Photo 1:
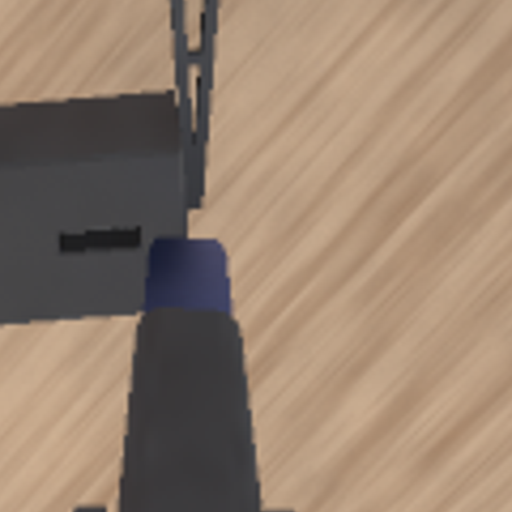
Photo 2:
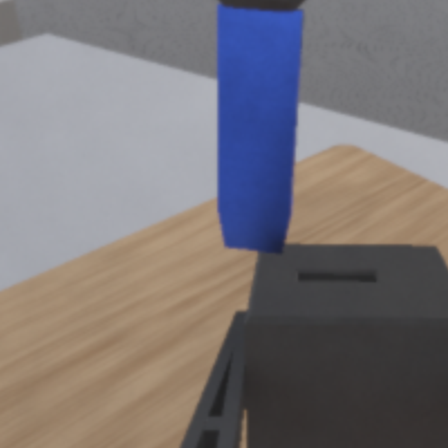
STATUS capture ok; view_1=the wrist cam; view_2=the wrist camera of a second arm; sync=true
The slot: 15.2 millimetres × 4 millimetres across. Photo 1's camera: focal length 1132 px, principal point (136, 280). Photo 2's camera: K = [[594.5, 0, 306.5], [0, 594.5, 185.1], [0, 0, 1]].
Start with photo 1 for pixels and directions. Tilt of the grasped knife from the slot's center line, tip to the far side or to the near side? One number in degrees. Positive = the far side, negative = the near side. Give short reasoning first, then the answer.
If it were straight, the grasped knife would be seen about 27° from end-on
It's seen about 19° from end-on
Its back end leans 27 - 19 = 8° to the near side, so its tip points to the far side
Answer: 8
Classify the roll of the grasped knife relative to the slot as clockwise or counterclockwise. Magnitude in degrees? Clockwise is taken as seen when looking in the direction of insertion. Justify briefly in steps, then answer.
Across its tip, its midline runs from (156, 239) to (217, 242)
Matched to the slot, that would run from (156, 243) to (217, 239)
So it's rolled about 7° clockwise
Answer: Clockwise, 7°
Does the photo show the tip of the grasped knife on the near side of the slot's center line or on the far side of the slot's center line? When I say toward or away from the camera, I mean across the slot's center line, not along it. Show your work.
Photo 1: tip at (187, 241), slot at (100, 241)
Photo 2: tip at (254, 249), slot at (337, 275)
Let g be the gap along the axis, d the offset away from photo 1's camera, and s the offset to the right in photo 1
s ≈ 16.0 mm
In photo 1 it looks -0.3 mm out along the axis: 0.44 g + 0.89 d - 0.08 s = -0.3
In photo 2 it looks 4.3 mm out along the axis: 0.9 g + 0.43 d - 0.02 s = 4.3
Solving: g = 6.0 mm, d = -1.9 mm
Answer: Near side
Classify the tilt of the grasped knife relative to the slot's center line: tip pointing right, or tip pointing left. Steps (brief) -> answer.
Tip at (187, 241)
50 mm back along its center line: (188, 356)
If it were straight, that would be at (208, 396)
The difference has a component of 18.9 px left
At about 7.08 px/mm, that's 18.9 / 7.08 = 2.7 mm
Its back end leans asin(2.7 / 50) = 3° that way, so its tip points right
Answer: Right
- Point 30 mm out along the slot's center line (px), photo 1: (99, 322)
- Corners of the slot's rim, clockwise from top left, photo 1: (58, 234), (140, 228), (141, 247), (61, 254)
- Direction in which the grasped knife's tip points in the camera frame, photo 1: [0.04, -0.36, 0.93]
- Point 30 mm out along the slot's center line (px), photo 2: (341, 124)
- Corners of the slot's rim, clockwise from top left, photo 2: (298, 270), (374, 271), (377, 280), (298, 279)
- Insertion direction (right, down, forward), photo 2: [-0.01, 0.96, 0.29]
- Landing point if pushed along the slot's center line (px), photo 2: (254, 278)
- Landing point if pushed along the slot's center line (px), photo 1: (185, 226)
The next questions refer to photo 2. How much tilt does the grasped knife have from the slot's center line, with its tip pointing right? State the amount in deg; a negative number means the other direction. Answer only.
-3
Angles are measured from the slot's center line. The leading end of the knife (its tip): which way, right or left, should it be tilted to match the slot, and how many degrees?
Right, 3°
